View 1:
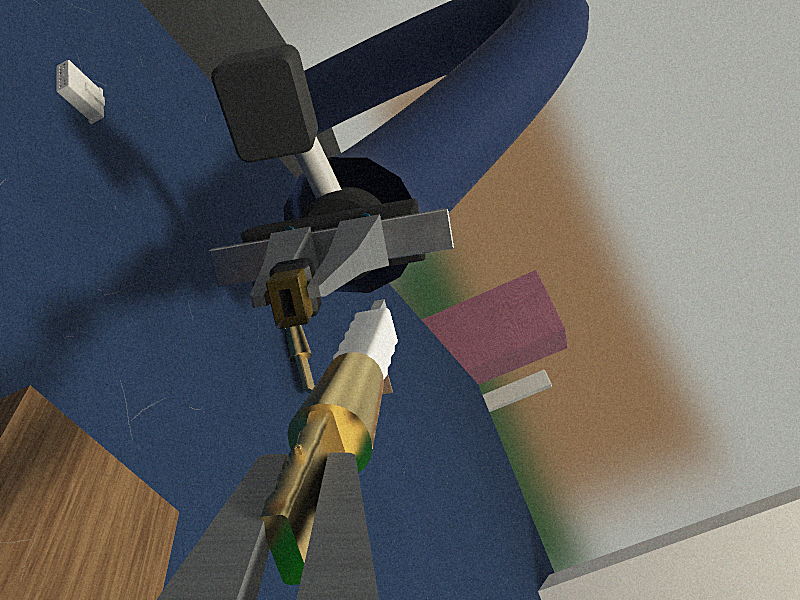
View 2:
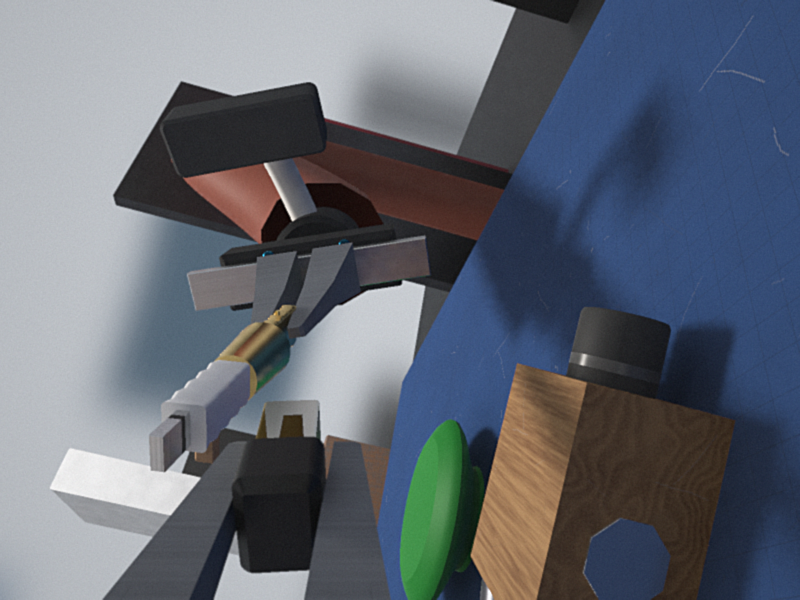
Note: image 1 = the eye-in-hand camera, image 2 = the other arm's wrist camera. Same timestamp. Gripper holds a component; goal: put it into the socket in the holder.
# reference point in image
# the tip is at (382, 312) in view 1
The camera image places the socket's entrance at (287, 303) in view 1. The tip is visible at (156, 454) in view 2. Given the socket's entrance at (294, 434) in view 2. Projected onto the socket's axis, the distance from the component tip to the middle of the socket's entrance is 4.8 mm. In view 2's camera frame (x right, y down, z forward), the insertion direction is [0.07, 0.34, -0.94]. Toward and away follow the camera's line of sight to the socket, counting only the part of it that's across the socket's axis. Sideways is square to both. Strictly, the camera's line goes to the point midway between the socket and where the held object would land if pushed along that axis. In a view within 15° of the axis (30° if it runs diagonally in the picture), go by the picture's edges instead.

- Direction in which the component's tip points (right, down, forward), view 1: [0.14, -0.36, 0.92]
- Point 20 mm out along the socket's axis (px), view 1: (275, 322)
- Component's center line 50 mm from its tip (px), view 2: (249, 363)
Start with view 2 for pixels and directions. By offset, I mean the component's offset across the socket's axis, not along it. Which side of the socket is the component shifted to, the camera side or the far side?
The far side, 16 mm.
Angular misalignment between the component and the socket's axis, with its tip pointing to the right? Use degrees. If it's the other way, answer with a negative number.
-12
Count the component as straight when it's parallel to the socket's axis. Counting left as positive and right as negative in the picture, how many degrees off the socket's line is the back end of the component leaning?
-12°
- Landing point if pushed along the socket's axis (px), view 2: (148, 469)
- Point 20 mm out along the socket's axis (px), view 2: (302, 381)
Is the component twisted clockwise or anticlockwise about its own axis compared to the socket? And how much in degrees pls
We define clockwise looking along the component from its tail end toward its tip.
Anticlockwise, 3°
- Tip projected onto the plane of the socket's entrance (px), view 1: (382, 307)
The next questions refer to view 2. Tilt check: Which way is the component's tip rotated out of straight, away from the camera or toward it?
The tip is rotated 2° toward the camera.
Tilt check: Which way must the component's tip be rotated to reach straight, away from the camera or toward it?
The tip must be rotated 2° away from the camera.
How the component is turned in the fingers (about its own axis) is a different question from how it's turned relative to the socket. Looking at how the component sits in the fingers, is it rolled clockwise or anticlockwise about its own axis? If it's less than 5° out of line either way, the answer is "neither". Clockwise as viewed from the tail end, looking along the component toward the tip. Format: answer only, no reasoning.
Anticlockwise
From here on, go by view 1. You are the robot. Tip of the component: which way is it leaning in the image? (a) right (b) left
a
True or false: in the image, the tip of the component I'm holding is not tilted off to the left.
True
